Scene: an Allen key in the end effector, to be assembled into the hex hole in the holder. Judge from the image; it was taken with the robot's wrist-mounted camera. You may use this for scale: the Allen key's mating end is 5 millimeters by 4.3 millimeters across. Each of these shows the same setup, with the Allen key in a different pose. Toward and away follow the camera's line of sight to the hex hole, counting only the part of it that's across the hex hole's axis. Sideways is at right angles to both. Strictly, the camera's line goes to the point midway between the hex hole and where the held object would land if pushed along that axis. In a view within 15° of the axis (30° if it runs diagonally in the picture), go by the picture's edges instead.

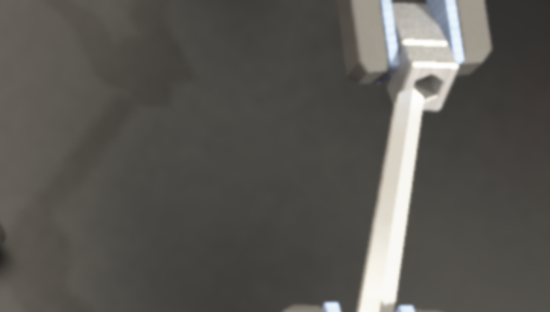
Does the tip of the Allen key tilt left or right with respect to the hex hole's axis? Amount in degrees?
right, 13°
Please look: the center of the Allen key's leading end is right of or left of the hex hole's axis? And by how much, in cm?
left, 0.34 cm

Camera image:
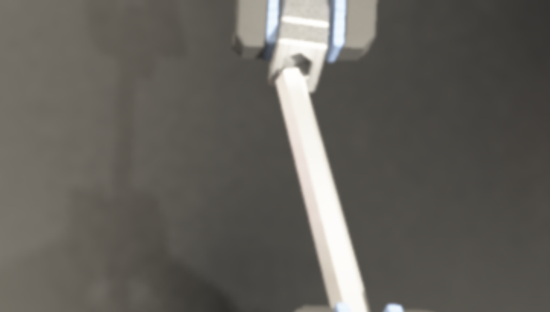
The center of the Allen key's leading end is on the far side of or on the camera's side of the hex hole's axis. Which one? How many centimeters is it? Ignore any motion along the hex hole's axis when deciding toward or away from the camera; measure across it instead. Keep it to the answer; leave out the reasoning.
far side, 0.12 cm
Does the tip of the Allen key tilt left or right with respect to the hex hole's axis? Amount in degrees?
left, 12°
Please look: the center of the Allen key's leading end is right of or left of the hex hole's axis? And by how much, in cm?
left, 0.10 cm

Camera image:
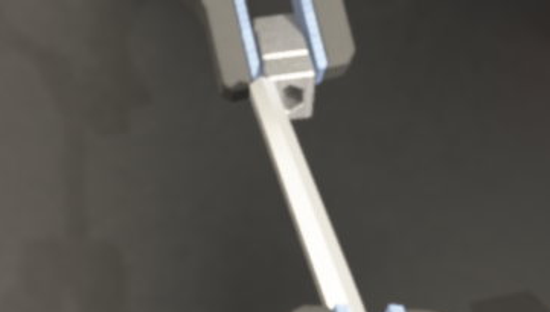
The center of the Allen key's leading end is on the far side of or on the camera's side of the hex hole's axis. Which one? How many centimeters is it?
camera's side, 0.50 cm
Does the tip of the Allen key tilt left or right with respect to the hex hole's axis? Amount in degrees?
left, 4°
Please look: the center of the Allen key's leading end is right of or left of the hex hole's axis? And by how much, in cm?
left, 0.46 cm

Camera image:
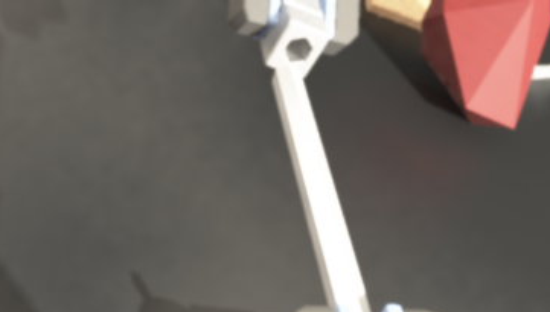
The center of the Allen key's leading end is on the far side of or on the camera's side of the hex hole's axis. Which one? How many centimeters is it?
camera's side, 0.22 cm
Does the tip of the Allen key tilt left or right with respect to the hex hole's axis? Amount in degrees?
0°
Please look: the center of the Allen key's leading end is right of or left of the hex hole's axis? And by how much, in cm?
left, 0.32 cm

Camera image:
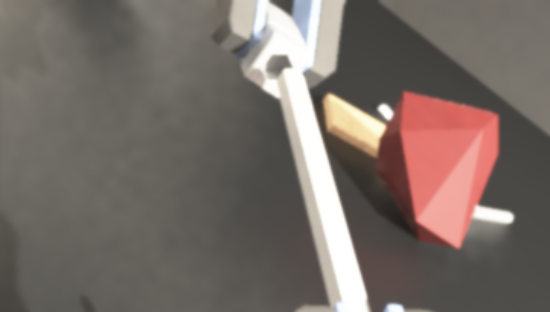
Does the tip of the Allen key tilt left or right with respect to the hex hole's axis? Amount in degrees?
right, 3°
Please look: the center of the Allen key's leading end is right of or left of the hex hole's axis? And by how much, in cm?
right, 0.13 cm

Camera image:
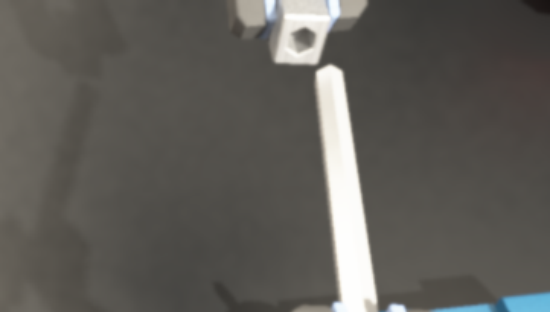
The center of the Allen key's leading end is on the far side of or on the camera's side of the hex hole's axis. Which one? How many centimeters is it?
far side, 0.26 cm
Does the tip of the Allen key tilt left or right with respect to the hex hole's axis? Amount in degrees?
right, 5°
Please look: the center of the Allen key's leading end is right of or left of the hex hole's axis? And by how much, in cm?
right, 0.27 cm

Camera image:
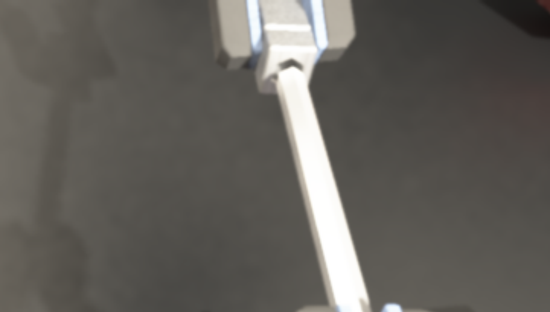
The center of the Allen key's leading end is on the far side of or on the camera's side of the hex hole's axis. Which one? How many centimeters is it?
0.00 cm
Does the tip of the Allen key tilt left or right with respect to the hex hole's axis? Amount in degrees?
0°
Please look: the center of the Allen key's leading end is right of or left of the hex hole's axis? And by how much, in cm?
0.00 cm

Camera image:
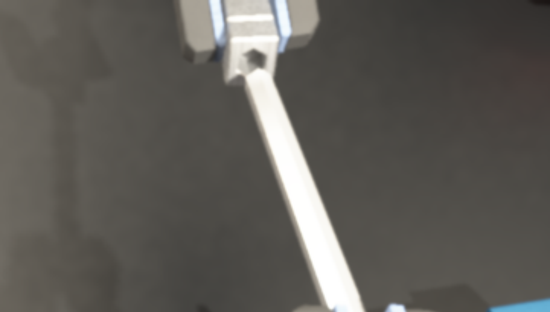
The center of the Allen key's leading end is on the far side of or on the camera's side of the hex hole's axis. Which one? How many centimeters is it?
far side, 0.12 cm
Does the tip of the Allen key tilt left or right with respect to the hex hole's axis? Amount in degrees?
left, 5°
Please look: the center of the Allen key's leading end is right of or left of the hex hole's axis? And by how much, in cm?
right, 0.03 cm
